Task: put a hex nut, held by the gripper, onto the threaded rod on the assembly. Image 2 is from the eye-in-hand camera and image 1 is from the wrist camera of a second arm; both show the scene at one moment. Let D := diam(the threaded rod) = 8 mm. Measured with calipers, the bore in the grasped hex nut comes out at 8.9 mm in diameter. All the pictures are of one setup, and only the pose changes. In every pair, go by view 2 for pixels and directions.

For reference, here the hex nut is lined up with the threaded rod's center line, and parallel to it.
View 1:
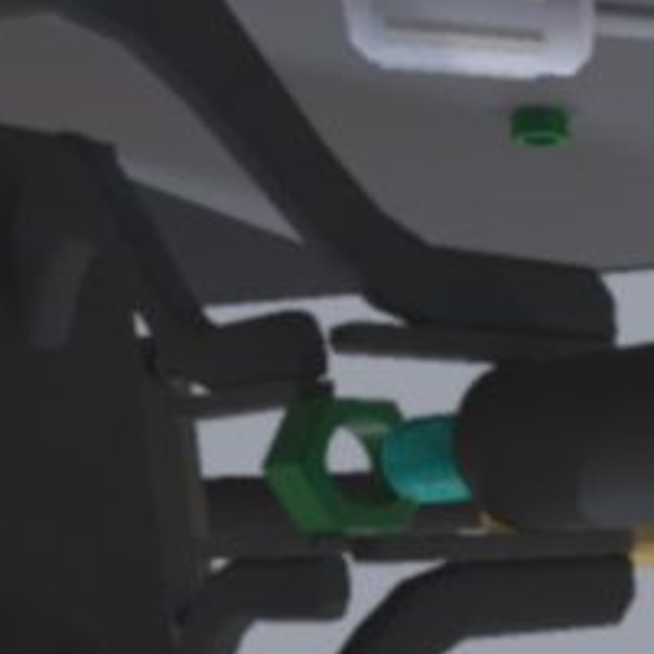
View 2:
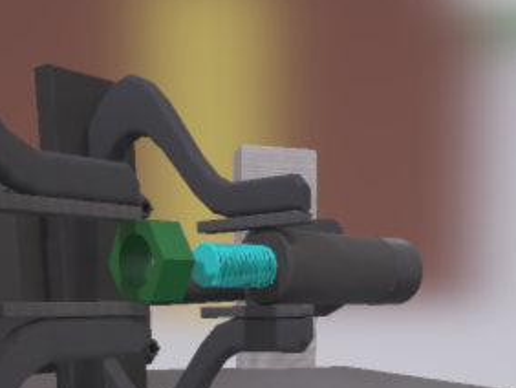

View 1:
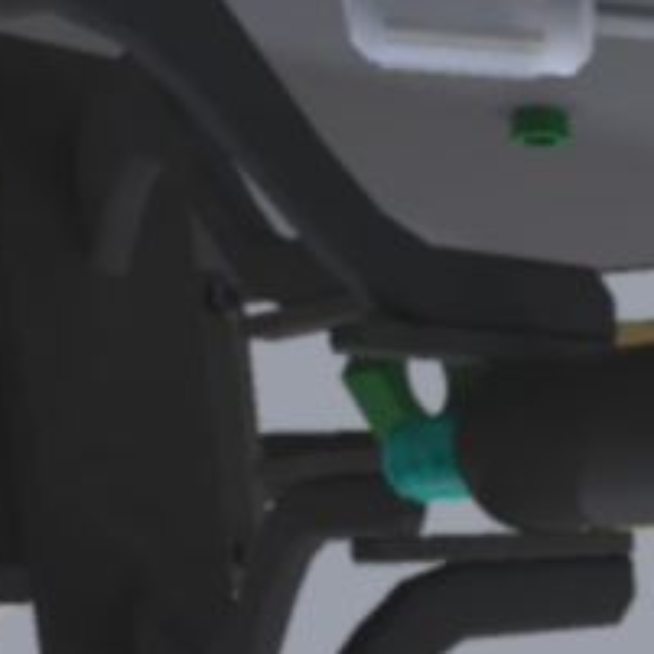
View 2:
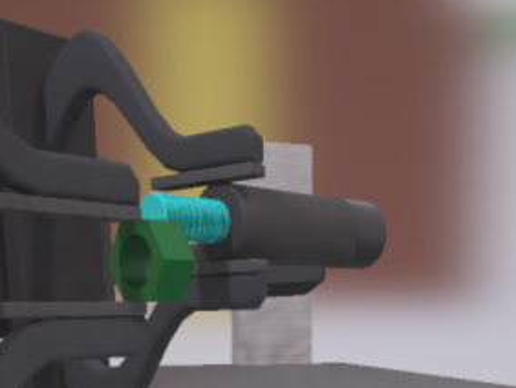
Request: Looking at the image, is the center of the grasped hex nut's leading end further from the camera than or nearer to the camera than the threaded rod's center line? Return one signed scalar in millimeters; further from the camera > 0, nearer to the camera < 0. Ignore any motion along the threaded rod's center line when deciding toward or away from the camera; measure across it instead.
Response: -5.9
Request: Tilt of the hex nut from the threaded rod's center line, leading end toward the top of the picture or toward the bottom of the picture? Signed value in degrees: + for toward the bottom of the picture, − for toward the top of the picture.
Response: 0
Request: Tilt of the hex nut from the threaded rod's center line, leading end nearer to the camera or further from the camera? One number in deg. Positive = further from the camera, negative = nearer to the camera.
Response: 0
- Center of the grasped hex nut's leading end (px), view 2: (168, 262)
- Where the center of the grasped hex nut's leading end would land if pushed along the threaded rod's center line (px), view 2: (172, 263)
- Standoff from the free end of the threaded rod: 1.0 mm

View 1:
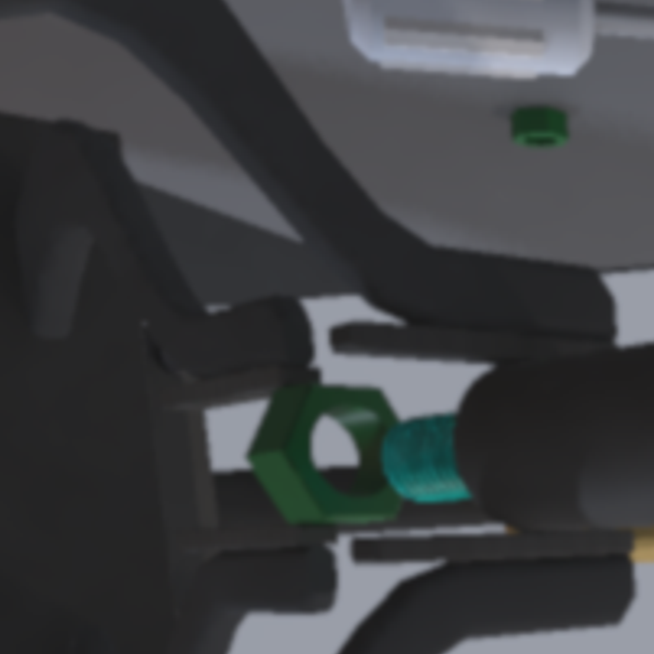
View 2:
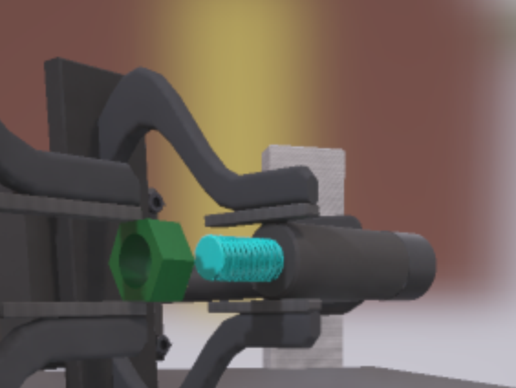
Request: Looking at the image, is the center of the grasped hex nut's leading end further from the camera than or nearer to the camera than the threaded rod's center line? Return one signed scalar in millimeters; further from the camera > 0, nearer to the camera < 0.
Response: 1.9
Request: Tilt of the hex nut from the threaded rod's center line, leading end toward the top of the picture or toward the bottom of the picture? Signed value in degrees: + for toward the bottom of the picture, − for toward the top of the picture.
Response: 1
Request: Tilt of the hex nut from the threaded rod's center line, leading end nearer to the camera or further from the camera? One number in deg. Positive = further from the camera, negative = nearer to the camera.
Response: 1
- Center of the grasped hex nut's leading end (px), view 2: (168, 263)
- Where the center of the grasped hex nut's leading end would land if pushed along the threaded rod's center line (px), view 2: (200, 264)
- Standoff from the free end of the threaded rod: 7.0 mm

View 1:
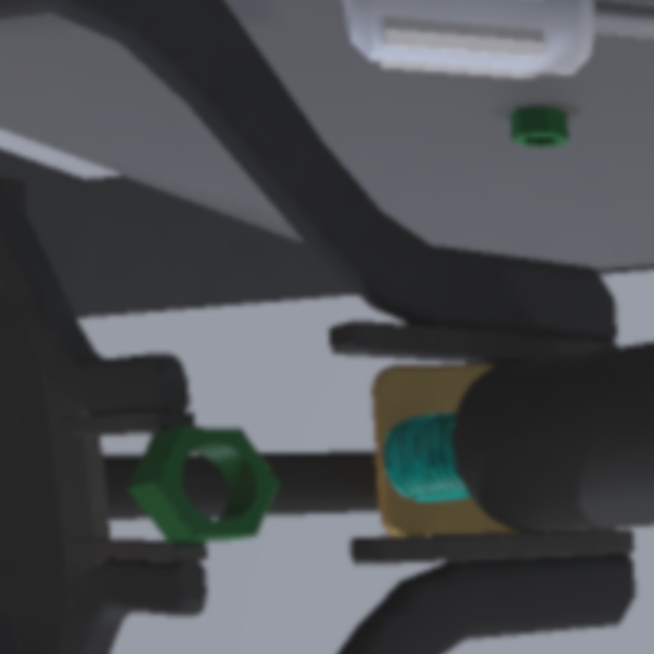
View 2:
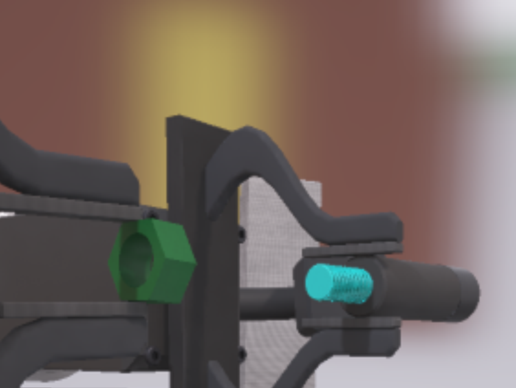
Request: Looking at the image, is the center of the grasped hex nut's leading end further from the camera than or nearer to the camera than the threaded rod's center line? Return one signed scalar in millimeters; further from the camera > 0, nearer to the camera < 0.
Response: -5.4
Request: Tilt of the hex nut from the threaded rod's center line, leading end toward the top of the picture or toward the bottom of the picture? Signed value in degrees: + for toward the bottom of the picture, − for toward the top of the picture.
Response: 3
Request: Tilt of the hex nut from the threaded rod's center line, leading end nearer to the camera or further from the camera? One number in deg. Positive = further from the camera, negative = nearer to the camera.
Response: 1
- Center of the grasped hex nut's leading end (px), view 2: (167, 265)
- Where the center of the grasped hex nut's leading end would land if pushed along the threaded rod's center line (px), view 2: (338, 282)
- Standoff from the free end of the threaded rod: 46.8 mm

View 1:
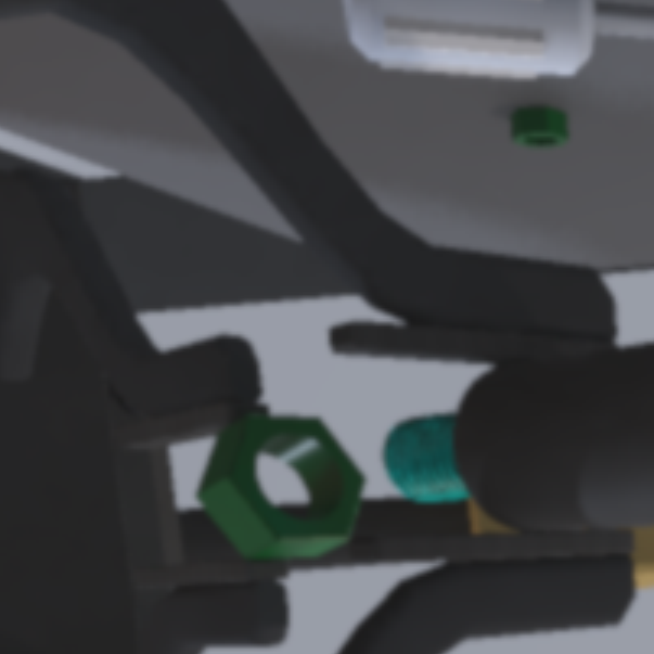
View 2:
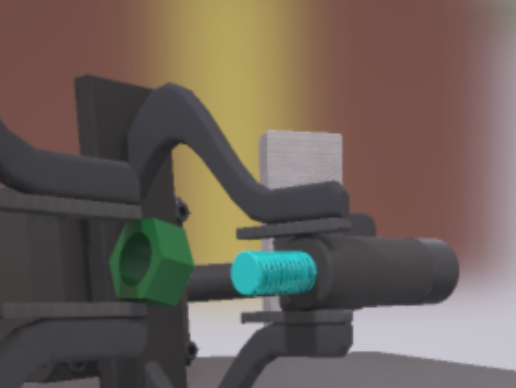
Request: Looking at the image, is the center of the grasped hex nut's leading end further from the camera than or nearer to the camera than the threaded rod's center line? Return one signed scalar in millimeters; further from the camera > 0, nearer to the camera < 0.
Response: 3.5
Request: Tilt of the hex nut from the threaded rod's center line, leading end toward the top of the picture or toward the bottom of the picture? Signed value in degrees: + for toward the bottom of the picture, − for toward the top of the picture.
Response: 13
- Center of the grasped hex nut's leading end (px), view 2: (168, 268)
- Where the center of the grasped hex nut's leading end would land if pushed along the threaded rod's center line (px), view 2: (231, 268)
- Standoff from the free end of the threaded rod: 14.3 mm
